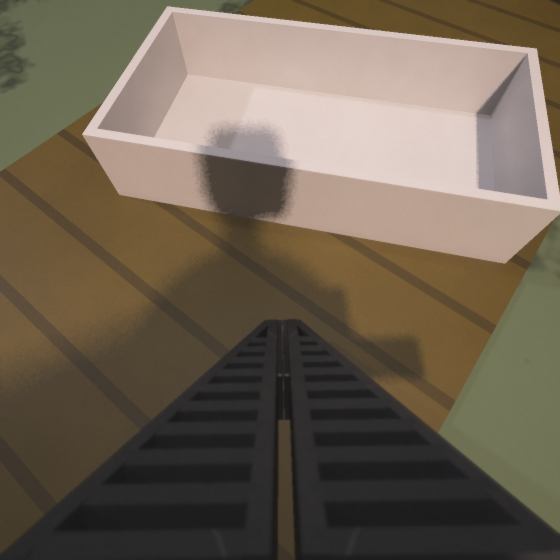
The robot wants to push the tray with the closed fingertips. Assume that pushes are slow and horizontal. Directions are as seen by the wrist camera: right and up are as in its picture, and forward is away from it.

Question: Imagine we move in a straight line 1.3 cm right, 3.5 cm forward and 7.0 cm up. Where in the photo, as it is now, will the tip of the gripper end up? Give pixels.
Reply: (310, 167)

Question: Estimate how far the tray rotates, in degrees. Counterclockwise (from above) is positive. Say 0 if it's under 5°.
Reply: 0

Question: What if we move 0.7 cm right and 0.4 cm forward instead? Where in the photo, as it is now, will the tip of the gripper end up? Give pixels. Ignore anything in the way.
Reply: (303, 336)

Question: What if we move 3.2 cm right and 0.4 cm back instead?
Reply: (378, 339)
